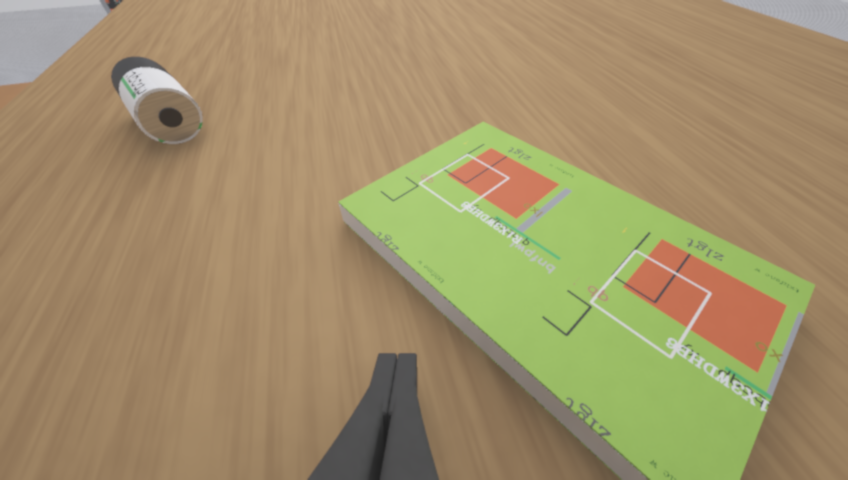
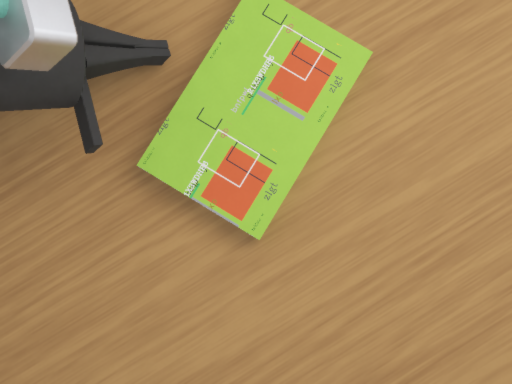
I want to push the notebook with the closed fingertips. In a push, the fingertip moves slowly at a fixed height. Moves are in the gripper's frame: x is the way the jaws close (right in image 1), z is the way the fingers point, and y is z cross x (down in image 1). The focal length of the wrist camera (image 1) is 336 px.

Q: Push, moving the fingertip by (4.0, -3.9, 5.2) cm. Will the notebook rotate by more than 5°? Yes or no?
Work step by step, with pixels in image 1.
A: The push goes from (398, 375) to (496, 225).
In image 1, it goes mostly up.
The center of mass is at (544, 248).
The push's line passes left of the center of mass.
Pushing up, left of the center of mass, turns it clockwise.
Answer: Yes
